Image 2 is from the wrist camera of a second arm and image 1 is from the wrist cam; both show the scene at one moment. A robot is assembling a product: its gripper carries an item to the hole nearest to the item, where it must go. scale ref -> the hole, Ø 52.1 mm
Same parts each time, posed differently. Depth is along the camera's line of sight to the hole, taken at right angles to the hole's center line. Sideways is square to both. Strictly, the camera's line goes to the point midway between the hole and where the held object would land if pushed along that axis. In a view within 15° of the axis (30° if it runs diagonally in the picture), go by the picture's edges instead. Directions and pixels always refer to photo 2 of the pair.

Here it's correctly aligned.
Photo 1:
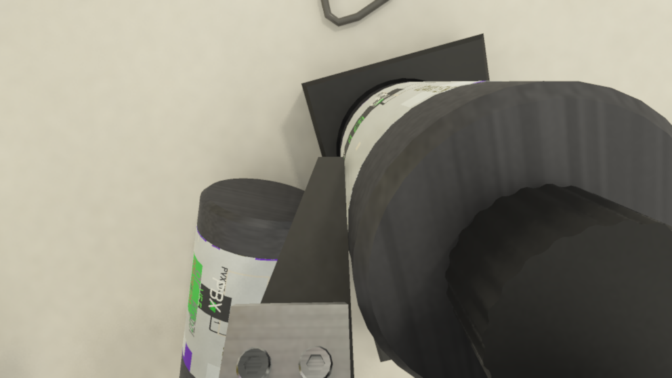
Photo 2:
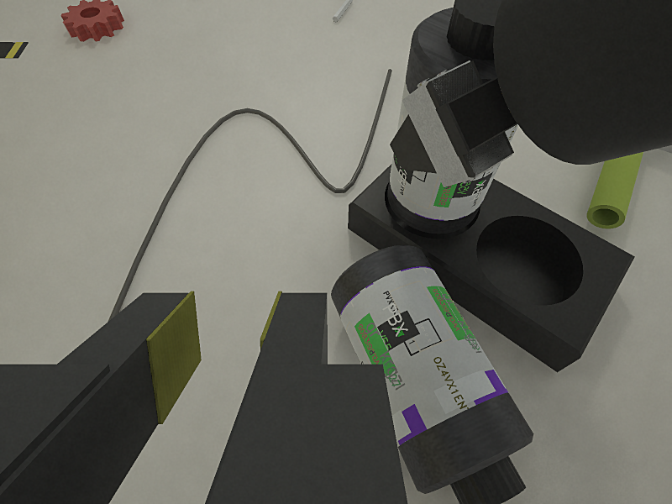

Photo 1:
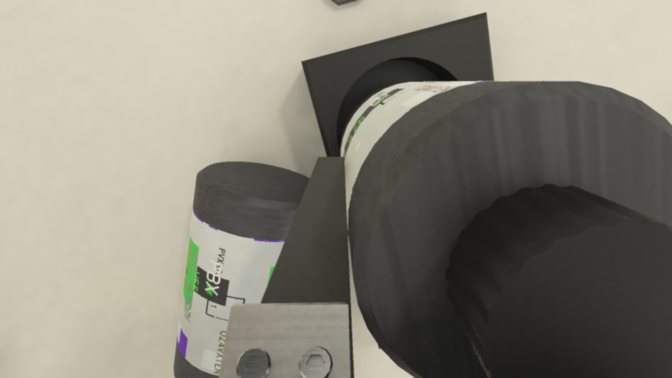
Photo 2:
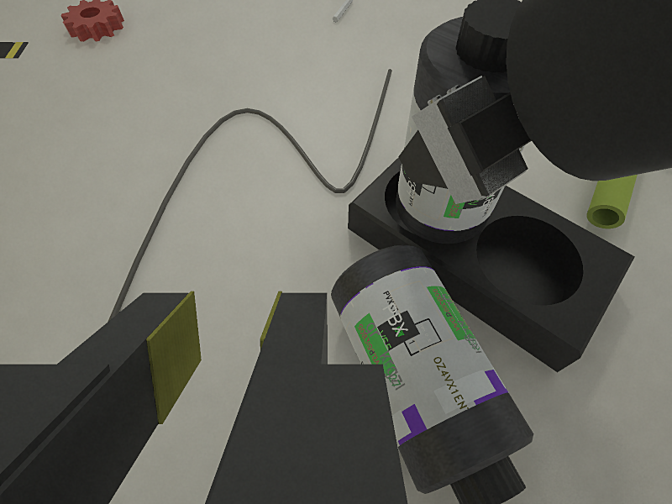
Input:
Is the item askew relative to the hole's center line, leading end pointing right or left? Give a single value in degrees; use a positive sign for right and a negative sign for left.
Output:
1
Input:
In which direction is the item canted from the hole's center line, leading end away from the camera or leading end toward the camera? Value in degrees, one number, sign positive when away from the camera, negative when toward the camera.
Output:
1
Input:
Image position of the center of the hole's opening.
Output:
(432, 199)
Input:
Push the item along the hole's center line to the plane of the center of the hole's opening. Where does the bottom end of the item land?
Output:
(441, 207)
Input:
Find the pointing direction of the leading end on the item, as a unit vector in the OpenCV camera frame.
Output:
[0.01, 0.52, 0.85]
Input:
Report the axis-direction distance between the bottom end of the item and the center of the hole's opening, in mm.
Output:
0.6 mm

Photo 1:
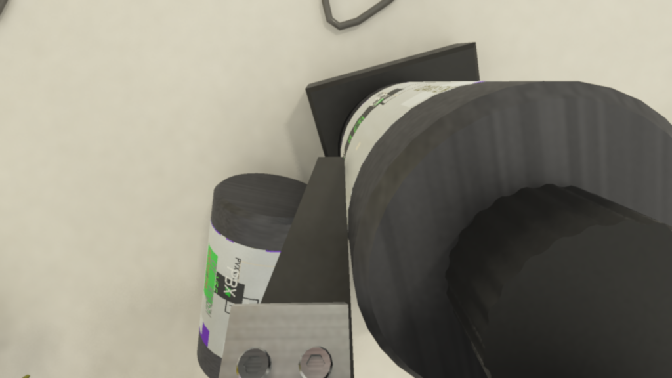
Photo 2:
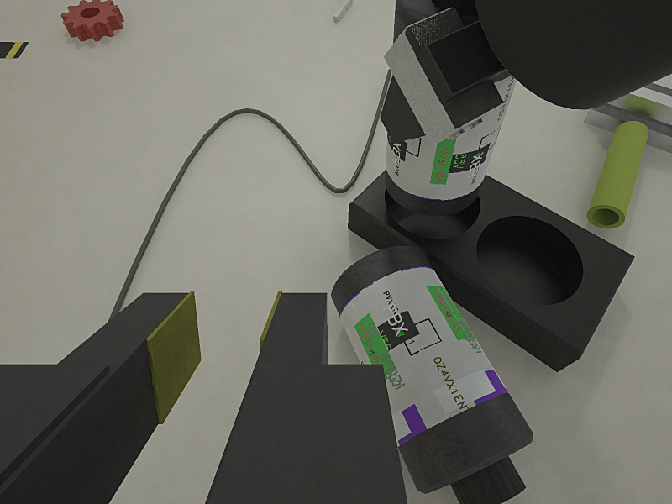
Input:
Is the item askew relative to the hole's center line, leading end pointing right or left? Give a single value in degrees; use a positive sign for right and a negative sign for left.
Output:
4
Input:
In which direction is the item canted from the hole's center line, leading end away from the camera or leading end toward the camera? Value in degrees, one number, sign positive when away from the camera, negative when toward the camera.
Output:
-2
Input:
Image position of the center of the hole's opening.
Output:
(432, 199)
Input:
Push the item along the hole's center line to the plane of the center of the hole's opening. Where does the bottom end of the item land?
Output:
(427, 196)
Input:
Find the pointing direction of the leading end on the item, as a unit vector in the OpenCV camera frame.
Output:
[0.04, 0.57, 0.82]
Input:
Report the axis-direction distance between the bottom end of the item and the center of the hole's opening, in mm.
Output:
11.5 mm

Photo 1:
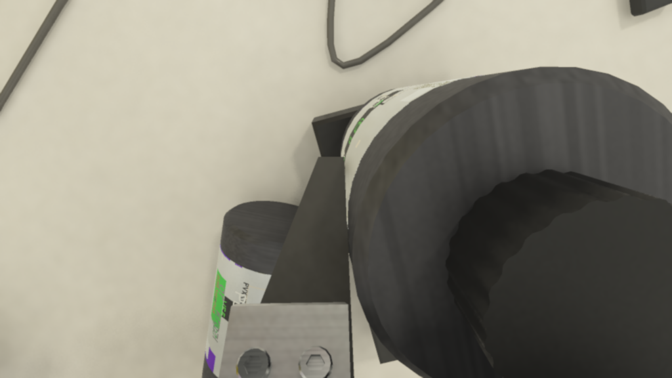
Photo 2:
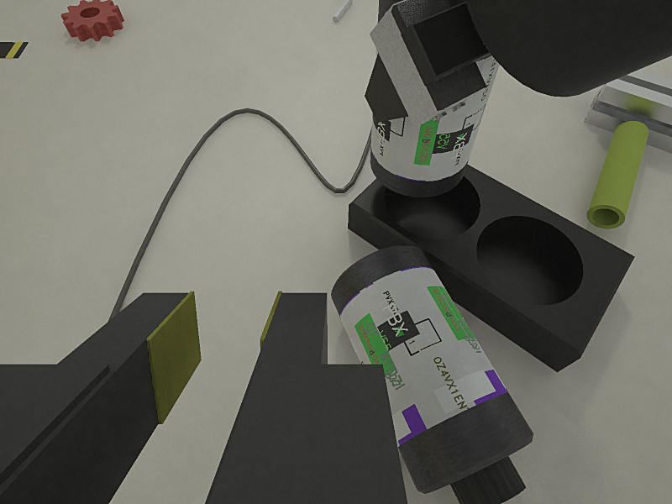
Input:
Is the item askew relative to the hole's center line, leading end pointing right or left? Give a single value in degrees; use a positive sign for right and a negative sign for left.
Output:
2
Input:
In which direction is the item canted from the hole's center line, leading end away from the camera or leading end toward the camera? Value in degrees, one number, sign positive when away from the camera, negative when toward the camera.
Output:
-1
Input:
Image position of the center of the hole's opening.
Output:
(432, 199)
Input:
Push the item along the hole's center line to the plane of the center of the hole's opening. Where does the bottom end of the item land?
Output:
(412, 184)
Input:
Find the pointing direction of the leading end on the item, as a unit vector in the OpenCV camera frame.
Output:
[0.02, 0.55, 0.83]
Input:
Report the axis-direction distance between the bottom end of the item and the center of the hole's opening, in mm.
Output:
16.2 mm

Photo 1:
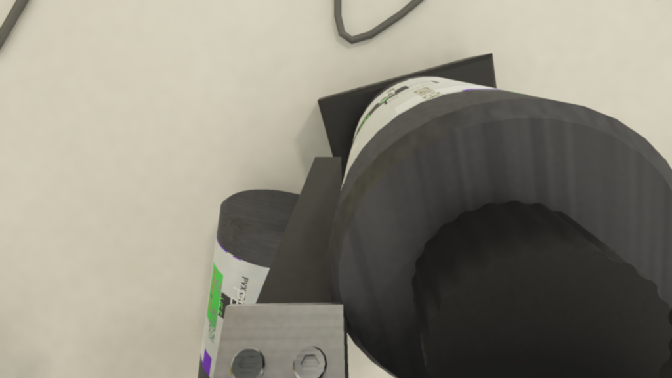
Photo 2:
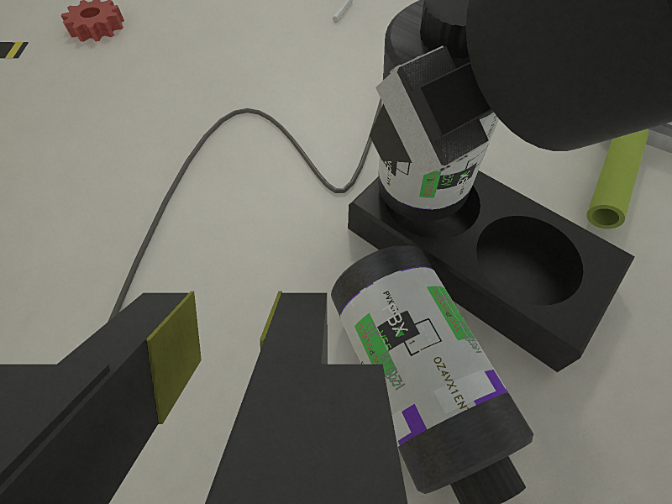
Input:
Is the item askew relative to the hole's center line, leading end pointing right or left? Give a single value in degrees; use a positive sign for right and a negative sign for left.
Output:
1
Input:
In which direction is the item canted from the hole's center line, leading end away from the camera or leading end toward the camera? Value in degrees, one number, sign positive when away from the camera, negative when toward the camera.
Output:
7
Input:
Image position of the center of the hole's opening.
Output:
(432, 199)
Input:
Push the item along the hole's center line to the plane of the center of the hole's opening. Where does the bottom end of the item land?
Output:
(421, 189)
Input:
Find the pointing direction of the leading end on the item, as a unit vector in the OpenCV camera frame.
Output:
[0.05, 0.44, 0.90]
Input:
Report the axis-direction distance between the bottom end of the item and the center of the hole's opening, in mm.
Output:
4.5 mm
